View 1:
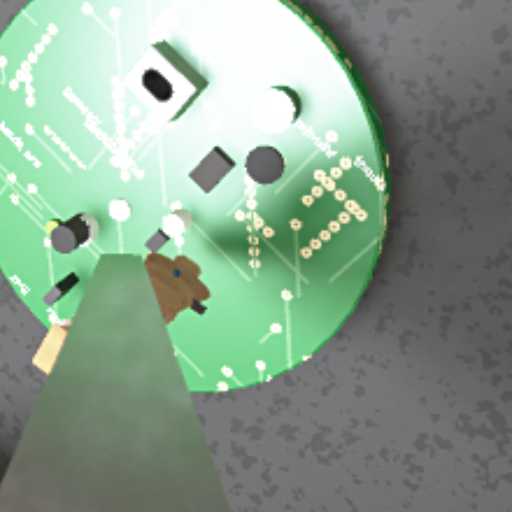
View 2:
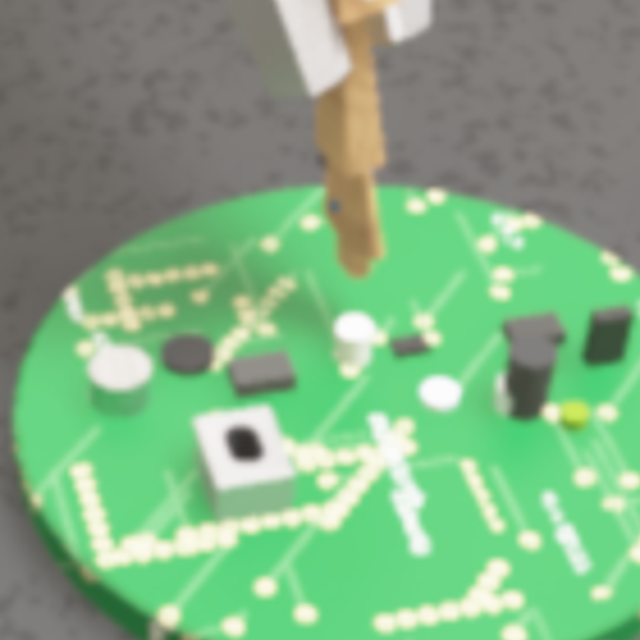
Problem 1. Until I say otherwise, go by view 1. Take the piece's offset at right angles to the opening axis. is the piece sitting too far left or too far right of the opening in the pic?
too far right

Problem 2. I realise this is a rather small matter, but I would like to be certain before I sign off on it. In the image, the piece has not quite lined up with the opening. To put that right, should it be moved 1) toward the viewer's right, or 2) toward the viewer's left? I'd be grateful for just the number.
2

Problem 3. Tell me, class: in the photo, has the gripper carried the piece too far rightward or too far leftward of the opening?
It has carried it too far rightward.

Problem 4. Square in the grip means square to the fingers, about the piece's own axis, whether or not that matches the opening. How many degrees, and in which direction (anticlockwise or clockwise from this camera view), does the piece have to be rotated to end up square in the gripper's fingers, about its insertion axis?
24°, anticlockwise

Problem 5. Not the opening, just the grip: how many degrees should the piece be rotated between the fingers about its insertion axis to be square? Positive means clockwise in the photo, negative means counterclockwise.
-24°

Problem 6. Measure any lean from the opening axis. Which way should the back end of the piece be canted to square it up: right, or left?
It should be canted left.

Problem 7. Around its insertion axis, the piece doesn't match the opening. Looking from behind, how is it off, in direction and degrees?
Counter-clockwise by 12°

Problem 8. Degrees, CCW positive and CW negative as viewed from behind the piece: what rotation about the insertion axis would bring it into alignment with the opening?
-12°

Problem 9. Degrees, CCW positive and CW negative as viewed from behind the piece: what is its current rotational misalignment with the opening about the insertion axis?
12°

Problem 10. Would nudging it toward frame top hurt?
No

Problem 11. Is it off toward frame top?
No

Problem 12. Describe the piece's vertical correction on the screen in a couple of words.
Move it up

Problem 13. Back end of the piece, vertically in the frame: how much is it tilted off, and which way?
4°, up

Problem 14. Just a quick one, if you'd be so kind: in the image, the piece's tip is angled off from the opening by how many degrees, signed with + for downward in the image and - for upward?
+4°

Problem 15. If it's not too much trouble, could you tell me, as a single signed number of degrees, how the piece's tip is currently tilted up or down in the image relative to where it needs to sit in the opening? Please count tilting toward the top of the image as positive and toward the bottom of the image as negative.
-4°
